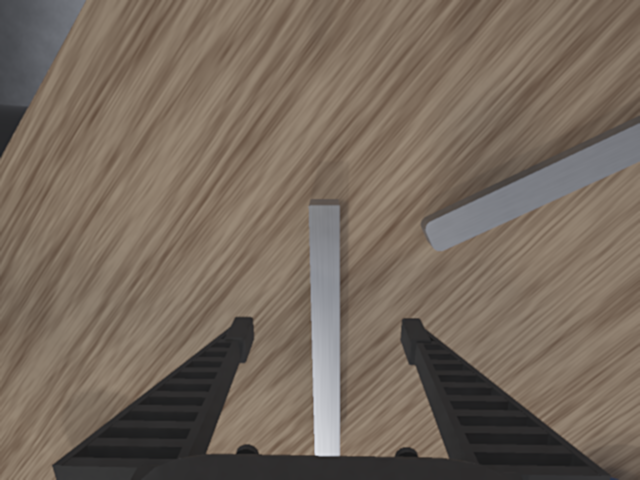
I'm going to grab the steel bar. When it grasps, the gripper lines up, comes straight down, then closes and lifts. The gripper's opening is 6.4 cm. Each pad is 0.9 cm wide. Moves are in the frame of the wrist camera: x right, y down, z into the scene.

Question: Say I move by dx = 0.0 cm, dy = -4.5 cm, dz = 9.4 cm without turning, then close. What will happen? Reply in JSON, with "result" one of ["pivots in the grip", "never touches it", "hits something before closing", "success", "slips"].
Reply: {"result": "pivots in the grip"}

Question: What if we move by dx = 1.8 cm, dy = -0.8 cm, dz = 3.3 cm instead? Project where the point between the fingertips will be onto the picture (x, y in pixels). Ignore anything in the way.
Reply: (359, 297)

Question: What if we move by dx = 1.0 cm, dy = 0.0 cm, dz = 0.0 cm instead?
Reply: (349, 328)

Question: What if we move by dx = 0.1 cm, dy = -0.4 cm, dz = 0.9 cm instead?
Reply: (328, 315)

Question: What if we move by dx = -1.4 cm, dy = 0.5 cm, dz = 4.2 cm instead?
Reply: (300, 318)
